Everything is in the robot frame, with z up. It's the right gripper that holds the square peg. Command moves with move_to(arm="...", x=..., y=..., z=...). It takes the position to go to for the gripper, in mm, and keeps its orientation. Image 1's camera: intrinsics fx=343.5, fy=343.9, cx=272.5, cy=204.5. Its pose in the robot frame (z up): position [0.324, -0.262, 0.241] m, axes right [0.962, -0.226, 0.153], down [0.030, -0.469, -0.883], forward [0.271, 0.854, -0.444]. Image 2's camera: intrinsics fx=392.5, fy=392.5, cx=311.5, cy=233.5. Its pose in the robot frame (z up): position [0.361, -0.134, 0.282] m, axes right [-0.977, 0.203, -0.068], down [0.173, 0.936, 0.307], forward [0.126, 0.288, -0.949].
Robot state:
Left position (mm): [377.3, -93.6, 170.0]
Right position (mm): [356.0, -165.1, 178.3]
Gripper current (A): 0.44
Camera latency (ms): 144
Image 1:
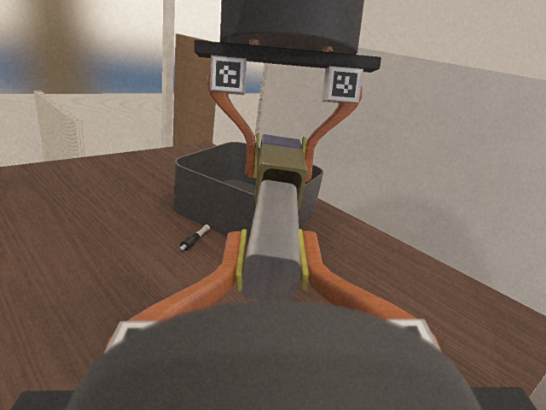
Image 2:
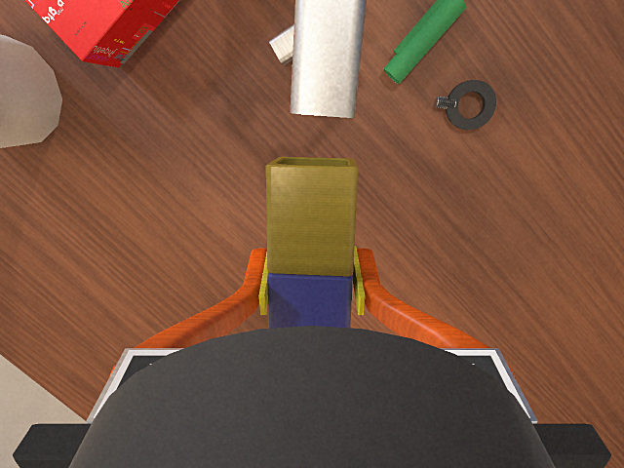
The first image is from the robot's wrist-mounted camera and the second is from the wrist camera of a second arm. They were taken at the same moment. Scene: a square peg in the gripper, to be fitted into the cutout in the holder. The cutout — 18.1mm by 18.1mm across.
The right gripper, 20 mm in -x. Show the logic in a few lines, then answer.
Now at [356.0, -165.1, 178.3]
Move by [-20.0, 0.0, 0.0]
x: 356.0 - 20.0 = 336.0
y: -165.1 + 0.0 = -165.1
z: 178.3 + 0.0 = 178.3
Final answer: move_to(arm="right", x=336.0, y=-165.1, z=178.3)
